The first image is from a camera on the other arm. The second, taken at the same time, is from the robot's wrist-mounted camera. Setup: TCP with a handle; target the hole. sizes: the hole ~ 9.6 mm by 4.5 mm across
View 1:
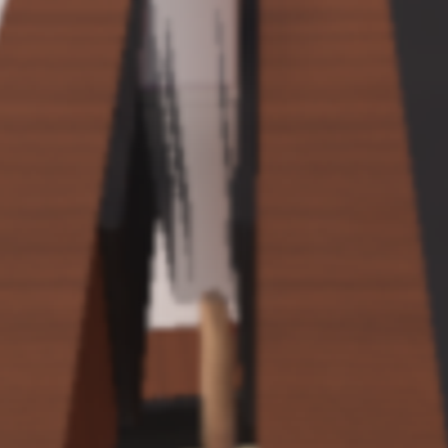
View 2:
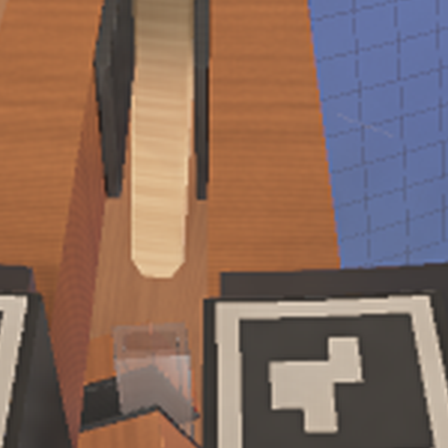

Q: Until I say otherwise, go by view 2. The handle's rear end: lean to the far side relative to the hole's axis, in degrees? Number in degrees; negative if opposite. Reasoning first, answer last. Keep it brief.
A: If it were straight, the handle would be seen about 41° from end-on
It's seen about 39° from end-on
Its rear end leans 41 - 39 = 2° to the near side, so its leading end points to the far side
=> -2
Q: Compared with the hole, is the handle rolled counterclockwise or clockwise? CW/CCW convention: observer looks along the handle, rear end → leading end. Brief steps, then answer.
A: Across its leading end, its midline runs from (141, 271) to (172, 274)
Matched to the hole, that would run from (141, 273) to (172, 272)
So it's rolled about 11° clockwise
=> Clockwise
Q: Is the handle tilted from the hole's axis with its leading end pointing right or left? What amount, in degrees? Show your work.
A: Leading end at (156, 272)
50 mm back along its center line: (163, 34)
If it were straight, that would be at (141, 25)
The difference has a component of 21.7 px right
At about 7.66 px/mm, that's 21.7 / 7.66 = 2.8 mm
Its rear end leans asin(2.8 / 50) = 3° that way, so its leading end points left
=> 3 degrees left
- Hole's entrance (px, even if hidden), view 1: (212, 247)
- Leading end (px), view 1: (217, 309)
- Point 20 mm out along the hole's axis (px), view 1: (220, 330)
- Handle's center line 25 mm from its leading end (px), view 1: (218, 384)
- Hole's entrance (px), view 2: (150, 340)
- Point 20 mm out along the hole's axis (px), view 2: (143, 267)
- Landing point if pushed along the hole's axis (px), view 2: (162, 341)
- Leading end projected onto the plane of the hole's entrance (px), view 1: (209, 229)
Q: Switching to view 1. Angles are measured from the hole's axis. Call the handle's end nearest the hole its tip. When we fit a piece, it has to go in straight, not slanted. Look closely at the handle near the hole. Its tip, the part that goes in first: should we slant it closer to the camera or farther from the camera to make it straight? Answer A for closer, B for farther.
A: B
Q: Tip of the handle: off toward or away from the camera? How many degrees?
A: Toward, 3°
